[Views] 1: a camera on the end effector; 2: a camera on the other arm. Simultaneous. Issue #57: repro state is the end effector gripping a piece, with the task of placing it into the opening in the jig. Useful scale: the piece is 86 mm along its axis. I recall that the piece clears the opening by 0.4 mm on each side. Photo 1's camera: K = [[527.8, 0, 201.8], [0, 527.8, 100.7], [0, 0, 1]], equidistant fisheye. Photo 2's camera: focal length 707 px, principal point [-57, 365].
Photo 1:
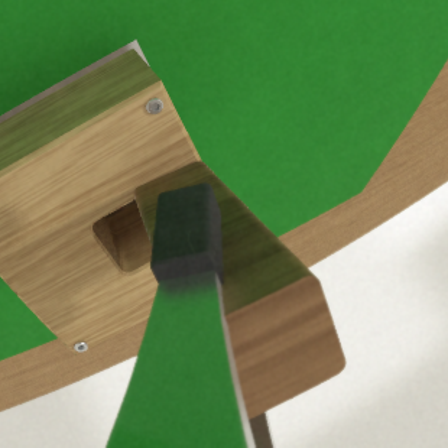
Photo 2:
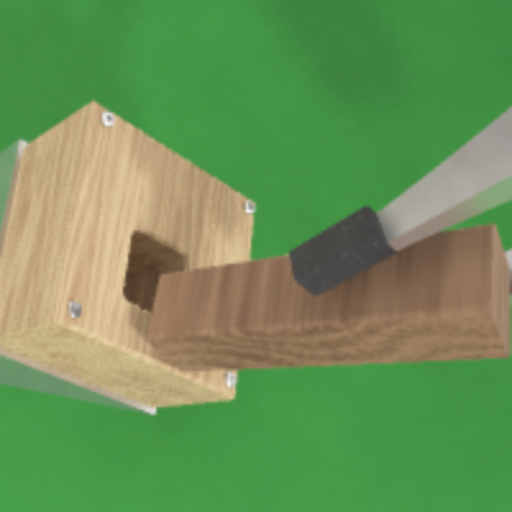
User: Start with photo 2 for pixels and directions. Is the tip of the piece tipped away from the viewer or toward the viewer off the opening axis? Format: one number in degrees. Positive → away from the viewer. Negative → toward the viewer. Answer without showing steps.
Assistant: -13
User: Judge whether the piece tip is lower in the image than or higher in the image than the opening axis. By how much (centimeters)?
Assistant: Lower, 1.7 cm
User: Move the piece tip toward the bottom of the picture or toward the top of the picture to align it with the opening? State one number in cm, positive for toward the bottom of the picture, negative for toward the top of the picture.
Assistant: -1.7
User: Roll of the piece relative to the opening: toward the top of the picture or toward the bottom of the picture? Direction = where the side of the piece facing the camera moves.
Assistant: Up
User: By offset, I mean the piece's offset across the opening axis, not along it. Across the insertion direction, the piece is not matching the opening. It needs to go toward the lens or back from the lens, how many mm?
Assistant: Back from the lens, 4 mm.
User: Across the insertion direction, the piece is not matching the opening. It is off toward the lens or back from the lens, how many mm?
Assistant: Toward the lens, 4 mm.
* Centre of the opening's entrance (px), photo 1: [141, 234]
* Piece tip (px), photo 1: [181, 207]
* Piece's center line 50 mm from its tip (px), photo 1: [221, 273]
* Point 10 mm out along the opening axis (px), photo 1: [148, 251]
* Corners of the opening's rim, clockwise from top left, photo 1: [89, 226], [158, 188], [189, 241], [126, 276]
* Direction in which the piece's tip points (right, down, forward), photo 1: [-0.23, -0.13, 0.97]
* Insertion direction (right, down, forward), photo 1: [-0.33, -0.34, 0.88]
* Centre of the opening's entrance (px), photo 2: [157, 276]
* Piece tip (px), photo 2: [172, 323]
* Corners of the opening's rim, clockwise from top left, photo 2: [134, 226], [188, 255], [179, 324], [123, 298]
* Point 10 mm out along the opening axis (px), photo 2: [180, 268]
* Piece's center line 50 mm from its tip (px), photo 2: [338, 307]
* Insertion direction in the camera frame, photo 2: [-0.50, 0.13, 0.86]
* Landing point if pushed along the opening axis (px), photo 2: [161, 326]
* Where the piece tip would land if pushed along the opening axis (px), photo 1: [177, 200]
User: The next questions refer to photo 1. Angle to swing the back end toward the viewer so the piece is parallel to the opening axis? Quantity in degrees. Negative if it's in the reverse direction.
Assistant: -15
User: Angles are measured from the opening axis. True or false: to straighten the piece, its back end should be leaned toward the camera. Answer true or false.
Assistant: false
